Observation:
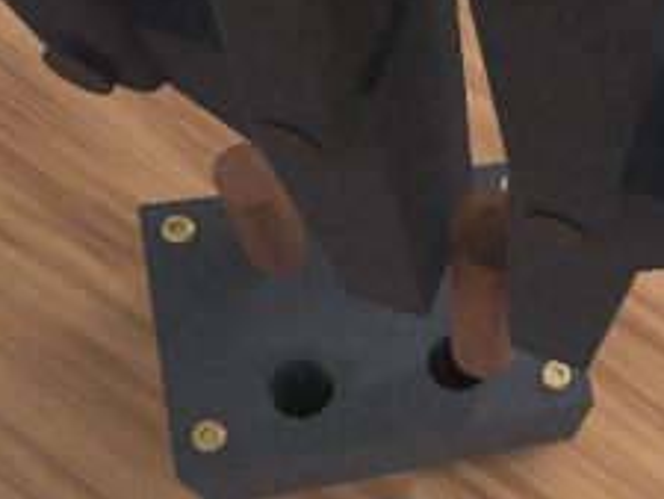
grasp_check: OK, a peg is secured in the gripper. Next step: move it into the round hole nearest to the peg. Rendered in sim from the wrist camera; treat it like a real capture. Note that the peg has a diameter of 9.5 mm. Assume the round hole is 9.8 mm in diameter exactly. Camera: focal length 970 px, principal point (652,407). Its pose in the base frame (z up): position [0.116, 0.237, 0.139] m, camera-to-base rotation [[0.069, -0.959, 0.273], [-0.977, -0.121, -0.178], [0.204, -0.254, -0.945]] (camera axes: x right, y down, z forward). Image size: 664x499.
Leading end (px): (483,348)
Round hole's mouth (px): (457,362)
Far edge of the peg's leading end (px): (485,318)
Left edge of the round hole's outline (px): (427,359)
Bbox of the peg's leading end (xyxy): [452, 318, 514, 377]
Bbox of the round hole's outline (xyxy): [427, 333, 488, 390]
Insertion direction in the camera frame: [-0.20, 0.25, 0.95]
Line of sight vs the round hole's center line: 17°
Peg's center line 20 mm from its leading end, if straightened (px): (489,301)
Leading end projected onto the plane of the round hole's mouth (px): (480,369)
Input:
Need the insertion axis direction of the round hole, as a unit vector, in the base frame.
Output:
[0.00, 0.00, -1.00]
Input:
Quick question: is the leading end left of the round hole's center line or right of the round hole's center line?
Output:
Right
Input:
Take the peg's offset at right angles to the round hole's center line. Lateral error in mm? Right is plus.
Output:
3.8 mm
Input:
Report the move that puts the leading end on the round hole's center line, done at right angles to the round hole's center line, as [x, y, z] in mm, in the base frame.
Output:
[0.7, 3.8, 0.0]
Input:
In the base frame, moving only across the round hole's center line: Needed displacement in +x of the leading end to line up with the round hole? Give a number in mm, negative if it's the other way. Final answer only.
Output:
0.7
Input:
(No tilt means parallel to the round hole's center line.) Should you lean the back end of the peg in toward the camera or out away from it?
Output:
away
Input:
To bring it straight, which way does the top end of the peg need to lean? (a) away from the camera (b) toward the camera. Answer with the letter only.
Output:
a
